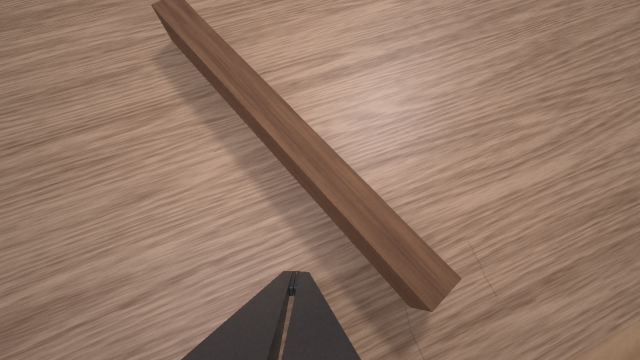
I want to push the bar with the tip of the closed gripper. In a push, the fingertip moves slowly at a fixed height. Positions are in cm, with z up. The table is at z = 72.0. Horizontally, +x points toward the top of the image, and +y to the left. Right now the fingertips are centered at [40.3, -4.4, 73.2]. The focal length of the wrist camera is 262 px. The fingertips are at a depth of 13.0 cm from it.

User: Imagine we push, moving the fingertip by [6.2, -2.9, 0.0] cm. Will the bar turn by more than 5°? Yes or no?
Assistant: Yes

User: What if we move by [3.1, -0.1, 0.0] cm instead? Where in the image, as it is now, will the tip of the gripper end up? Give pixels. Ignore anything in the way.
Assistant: [299, 214]
